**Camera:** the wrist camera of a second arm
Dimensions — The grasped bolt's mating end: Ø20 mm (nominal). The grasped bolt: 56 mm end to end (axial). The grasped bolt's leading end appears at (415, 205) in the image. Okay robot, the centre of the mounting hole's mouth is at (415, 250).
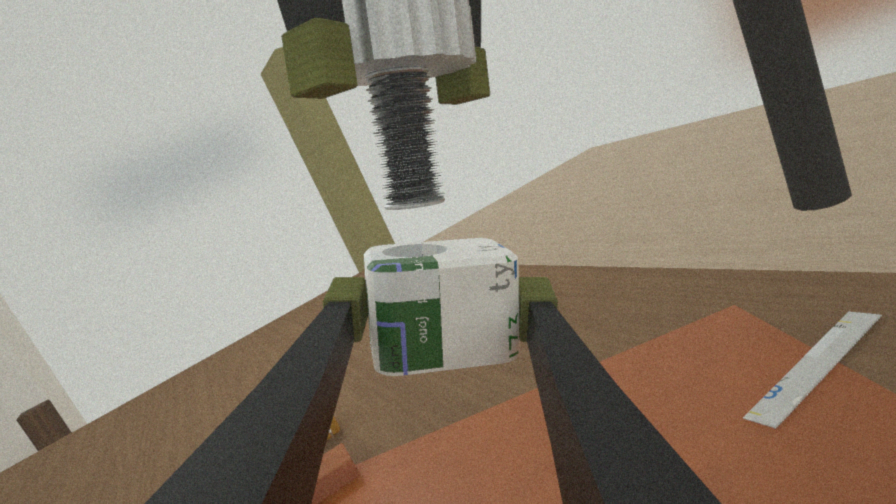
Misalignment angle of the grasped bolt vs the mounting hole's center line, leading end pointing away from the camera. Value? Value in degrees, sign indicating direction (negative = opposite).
-1

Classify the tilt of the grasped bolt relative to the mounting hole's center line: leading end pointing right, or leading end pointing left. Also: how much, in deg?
Right, 5 degrees

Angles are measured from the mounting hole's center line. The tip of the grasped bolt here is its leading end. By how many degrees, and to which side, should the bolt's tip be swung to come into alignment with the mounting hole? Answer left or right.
5 degrees, left
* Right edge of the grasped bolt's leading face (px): (443, 201)
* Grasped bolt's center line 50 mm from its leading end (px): (392, 37)
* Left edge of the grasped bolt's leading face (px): (386, 209)
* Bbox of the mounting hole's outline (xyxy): [382, 244, 447, 257]
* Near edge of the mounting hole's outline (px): (415, 256)
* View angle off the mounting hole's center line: 79 degrees

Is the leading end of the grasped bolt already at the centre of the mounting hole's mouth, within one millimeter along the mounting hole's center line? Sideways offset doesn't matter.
No
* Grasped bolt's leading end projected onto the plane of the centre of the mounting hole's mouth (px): (417, 251)
